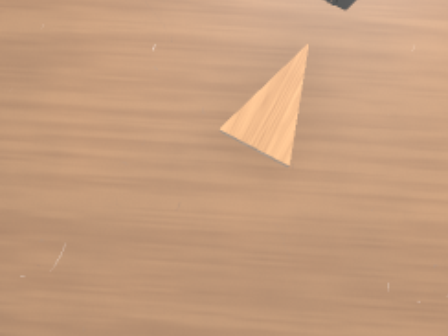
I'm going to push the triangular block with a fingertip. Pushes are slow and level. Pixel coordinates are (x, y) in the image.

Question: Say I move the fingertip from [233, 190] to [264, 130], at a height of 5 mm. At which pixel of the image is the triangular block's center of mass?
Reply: [272, 113]

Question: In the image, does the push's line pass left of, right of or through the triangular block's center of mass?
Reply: Through it

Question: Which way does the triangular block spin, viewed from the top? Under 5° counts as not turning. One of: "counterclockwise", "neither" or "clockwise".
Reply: neither
